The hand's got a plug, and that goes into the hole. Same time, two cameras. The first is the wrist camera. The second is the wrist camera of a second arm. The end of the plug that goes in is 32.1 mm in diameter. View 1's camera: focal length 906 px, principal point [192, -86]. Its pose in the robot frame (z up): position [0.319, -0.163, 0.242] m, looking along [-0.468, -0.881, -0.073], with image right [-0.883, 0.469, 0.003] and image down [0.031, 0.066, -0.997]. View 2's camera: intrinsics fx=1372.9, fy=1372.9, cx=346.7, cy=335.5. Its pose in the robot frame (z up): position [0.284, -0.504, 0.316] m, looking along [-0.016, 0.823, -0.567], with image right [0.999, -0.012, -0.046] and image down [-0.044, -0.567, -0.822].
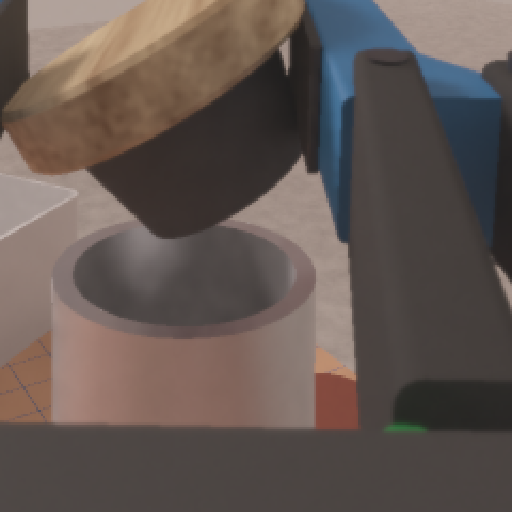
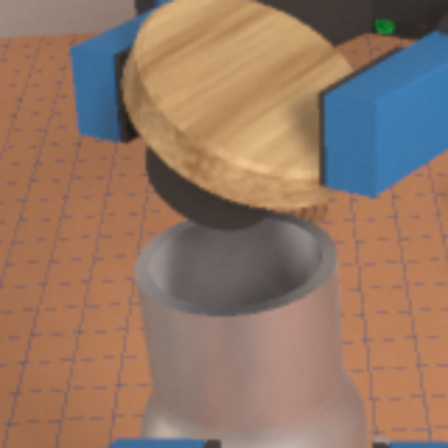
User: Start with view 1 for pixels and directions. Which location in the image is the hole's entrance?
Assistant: [184, 268]
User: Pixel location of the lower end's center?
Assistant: [227, 181]
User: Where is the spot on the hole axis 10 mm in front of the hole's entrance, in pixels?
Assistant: [184, 202]
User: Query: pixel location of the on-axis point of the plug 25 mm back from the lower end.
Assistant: [139, 32]
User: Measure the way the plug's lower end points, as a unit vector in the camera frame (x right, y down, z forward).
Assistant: [0.50, 0.86, 0.05]
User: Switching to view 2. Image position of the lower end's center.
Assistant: [210, 178]
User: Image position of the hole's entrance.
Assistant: [236, 259]
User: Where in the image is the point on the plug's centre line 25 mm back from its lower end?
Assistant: [257, 83]
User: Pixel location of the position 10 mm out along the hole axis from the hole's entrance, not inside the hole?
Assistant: [231, 214]
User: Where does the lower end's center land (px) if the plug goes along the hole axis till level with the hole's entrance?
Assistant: [218, 244]
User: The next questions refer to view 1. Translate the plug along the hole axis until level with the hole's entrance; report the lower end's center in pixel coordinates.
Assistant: [227, 279]
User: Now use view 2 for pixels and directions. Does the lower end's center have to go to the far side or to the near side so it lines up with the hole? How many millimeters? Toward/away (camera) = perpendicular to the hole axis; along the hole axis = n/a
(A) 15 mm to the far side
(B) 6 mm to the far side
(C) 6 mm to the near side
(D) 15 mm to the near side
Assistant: C
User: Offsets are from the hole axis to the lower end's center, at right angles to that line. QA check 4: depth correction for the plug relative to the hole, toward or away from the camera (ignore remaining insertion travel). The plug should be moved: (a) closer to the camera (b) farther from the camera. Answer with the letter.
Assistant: a
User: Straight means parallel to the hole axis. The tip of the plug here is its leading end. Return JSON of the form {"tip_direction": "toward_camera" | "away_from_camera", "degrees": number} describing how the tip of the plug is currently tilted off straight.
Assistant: {"tip_direction": "away_from_camera", "degrees": 19}
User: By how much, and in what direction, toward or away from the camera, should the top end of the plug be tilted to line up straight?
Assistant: 19° away from the camera
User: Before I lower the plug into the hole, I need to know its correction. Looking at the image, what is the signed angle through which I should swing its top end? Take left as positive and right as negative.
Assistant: 24°
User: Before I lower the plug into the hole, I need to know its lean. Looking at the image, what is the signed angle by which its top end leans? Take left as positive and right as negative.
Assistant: -24°
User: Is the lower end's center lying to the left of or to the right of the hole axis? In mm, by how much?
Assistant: Left, 3 mm
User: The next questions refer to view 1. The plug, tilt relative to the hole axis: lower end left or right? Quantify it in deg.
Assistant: Right, 30°
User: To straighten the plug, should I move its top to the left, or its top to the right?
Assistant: Top to the right
